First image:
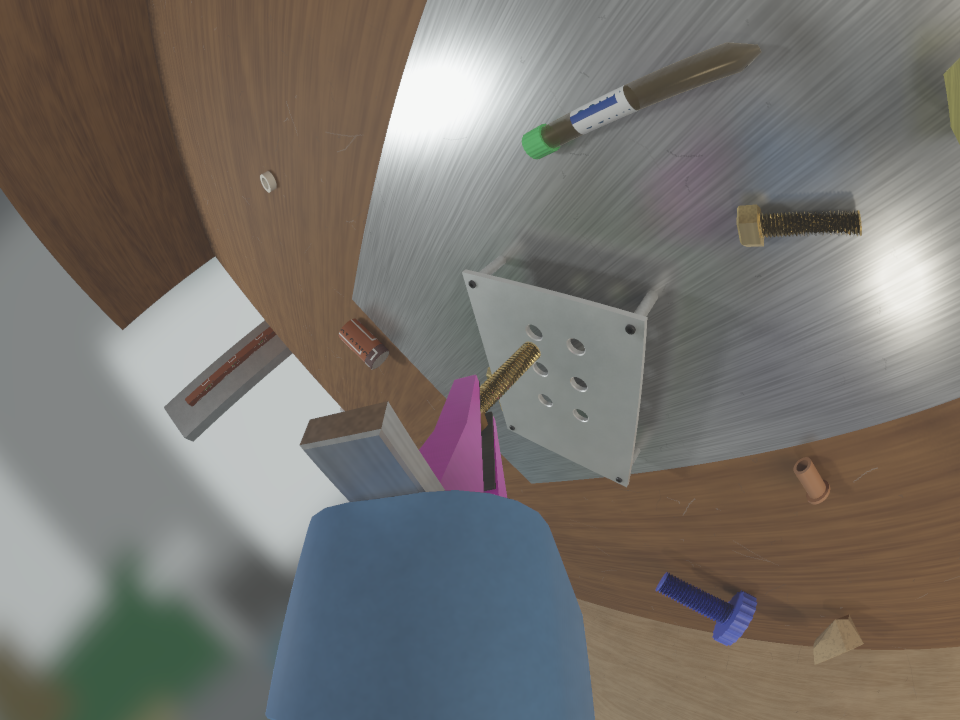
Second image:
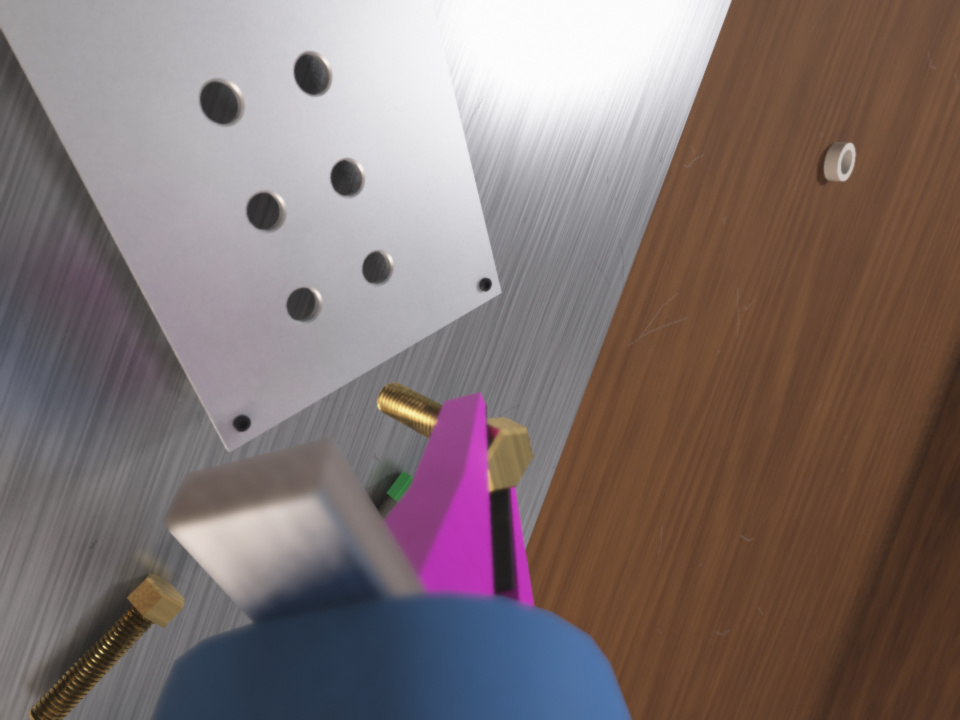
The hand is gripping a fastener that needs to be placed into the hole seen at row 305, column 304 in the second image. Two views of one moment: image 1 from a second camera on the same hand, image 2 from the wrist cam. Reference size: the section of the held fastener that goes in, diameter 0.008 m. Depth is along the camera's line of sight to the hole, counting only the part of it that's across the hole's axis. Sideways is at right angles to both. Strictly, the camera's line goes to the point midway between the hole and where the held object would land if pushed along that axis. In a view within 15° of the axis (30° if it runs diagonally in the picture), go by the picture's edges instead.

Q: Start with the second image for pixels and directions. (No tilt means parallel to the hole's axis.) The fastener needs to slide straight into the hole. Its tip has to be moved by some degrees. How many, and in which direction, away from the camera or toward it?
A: 2 degrees, away from the camera.
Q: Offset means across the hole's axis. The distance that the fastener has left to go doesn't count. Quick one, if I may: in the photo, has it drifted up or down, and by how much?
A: Down, 10 mm
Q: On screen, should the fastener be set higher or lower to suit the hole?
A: higher
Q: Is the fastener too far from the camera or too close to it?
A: Too far from the camera, by 17 mm.
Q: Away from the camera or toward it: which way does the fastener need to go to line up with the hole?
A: toward
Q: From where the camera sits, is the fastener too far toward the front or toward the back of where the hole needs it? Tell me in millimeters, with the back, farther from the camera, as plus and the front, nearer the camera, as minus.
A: +17 mm
